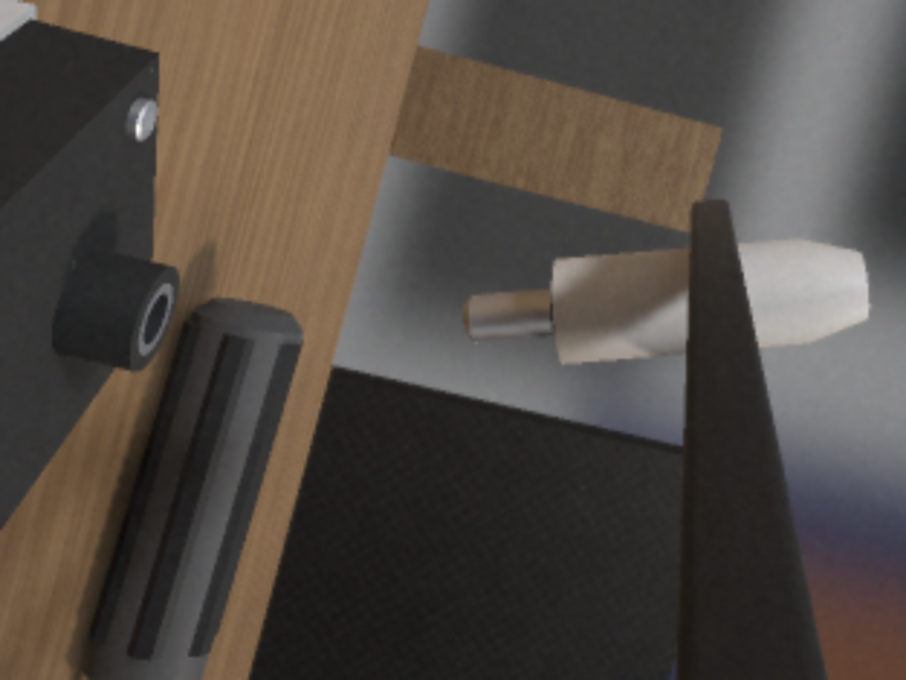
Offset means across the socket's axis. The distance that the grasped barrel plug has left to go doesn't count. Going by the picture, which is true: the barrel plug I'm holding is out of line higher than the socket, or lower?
higher

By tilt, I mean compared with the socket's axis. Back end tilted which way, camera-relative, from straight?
Toward the camera.

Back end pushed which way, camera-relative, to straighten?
Away from the camera.

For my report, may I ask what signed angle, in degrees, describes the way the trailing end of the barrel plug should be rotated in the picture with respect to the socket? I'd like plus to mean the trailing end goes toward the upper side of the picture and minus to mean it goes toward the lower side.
-18°

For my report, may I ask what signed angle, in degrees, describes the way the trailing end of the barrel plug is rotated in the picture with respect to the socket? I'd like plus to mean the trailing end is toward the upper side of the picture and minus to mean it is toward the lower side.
+18°
